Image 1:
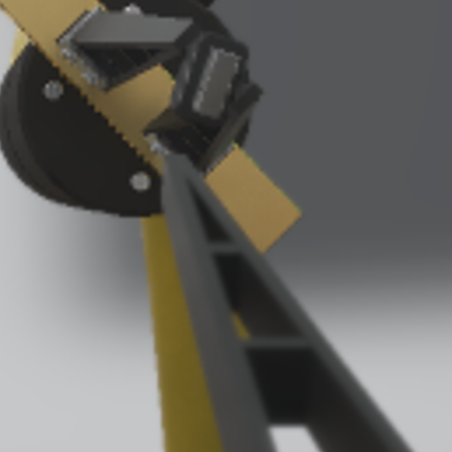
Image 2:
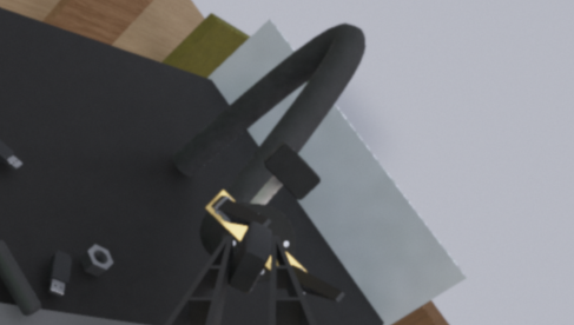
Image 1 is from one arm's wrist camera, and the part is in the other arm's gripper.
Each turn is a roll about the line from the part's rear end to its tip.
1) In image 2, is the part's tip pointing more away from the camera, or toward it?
away

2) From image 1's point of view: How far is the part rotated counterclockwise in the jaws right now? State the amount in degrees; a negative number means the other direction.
28

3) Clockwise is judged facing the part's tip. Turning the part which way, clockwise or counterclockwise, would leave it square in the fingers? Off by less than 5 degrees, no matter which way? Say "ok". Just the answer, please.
clockwise

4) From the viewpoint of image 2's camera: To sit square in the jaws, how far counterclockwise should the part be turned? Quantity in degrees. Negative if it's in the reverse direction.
28
